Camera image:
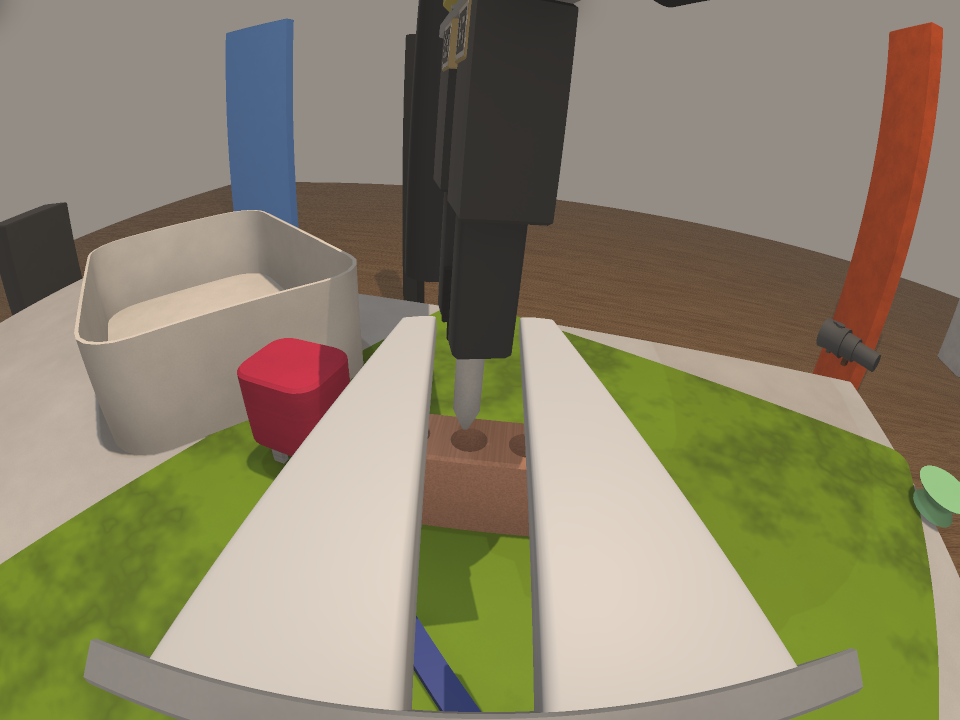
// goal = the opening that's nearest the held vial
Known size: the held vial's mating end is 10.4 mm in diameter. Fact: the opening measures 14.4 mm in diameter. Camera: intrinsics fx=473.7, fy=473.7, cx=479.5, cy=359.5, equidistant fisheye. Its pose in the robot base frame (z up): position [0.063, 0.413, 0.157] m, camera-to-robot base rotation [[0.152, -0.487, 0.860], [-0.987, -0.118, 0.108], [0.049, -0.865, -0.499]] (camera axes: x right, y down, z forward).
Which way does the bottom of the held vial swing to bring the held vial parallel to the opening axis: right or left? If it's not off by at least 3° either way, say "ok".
ok
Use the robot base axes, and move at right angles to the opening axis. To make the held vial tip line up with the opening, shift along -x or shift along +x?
-x
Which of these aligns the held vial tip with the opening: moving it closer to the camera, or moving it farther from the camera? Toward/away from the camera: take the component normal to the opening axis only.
closer
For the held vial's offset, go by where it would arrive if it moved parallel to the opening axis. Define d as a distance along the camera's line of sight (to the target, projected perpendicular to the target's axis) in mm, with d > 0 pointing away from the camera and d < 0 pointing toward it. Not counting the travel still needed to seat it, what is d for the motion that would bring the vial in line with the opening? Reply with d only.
-6.9
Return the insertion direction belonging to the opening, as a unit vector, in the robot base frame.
[0.00, 0.00, -1.00]
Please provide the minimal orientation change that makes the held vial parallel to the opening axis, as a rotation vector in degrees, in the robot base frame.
[-2, 0, 0]
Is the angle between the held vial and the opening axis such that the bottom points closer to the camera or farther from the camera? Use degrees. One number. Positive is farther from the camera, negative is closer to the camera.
0
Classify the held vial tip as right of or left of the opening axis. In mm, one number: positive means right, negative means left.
-1.8
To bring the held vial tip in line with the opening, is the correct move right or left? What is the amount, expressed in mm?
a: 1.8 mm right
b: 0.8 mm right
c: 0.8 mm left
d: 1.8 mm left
a
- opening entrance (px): (469, 439)
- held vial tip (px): (465, 427)
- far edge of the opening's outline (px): (469, 428)
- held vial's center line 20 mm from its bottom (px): (468, 385)
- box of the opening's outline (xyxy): [450, 428, 487, 451]
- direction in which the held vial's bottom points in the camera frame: [-0.08, 0.86, 0.50]
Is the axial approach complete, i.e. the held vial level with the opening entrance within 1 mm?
yes
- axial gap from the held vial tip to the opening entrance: 0.5 mm
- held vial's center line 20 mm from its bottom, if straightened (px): (466, 385)
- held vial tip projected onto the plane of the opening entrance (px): (465, 428)
